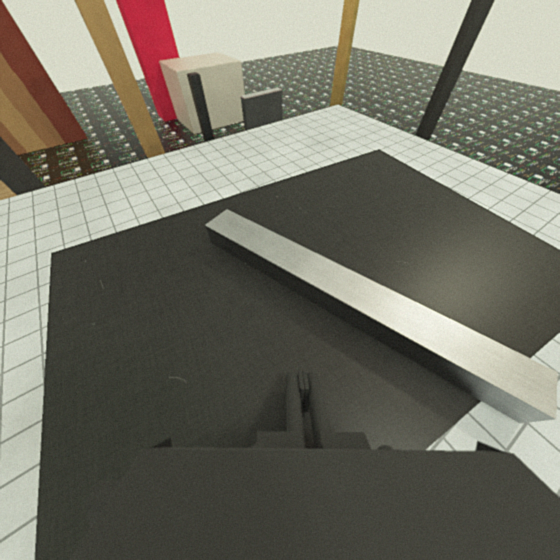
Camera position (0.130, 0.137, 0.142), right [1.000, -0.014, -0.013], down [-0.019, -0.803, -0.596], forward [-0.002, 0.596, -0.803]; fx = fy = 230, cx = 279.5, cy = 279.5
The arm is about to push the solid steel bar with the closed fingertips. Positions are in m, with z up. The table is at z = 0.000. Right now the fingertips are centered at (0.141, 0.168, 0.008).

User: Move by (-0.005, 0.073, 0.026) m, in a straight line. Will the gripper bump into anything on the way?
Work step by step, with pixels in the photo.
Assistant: Path of the gripper's tip: (302, 381) to (288, 251)
Height above the table: 0.008 m to 0.034 m
Nothing is in the way.
Answer: No.

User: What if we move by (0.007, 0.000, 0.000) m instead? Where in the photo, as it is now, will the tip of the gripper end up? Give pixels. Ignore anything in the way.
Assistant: (314, 381)

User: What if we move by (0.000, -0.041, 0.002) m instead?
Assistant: (308, 482)
